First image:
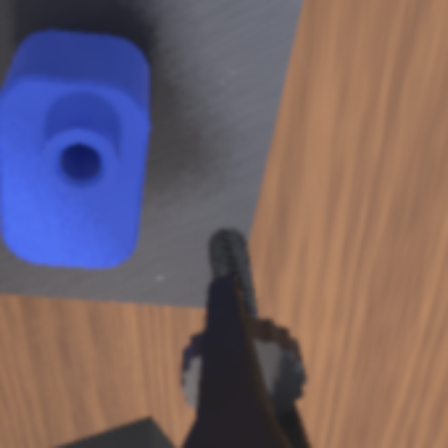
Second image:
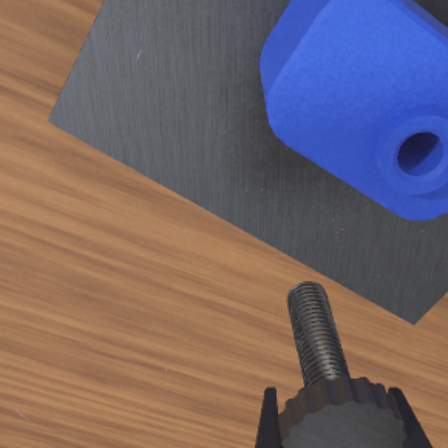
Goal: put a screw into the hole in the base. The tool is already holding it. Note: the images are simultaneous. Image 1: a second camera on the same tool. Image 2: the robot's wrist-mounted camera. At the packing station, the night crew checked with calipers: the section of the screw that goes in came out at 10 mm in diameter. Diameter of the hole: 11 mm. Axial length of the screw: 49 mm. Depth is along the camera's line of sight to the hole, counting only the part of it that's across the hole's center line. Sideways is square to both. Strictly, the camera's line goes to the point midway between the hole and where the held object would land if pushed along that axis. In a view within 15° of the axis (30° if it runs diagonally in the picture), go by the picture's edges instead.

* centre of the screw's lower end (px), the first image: (227, 243)
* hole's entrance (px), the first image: (80, 164)
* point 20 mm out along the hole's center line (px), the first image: (73, 208)
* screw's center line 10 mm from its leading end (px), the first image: (230, 267)
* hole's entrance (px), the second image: (421, 156)
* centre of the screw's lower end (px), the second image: (306, 297)
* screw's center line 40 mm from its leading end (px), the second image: (335, 415)
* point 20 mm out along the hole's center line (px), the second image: (443, 197)
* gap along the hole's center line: 17.7 mm
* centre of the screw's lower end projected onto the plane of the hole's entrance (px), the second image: (299, 257)
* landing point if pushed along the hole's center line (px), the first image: (221, 204)
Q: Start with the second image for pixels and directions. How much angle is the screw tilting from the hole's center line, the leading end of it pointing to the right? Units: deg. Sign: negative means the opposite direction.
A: -2
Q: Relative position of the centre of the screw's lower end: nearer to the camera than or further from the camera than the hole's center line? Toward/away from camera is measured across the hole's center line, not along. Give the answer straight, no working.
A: further
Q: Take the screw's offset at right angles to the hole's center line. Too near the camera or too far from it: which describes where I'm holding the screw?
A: Too far from it.
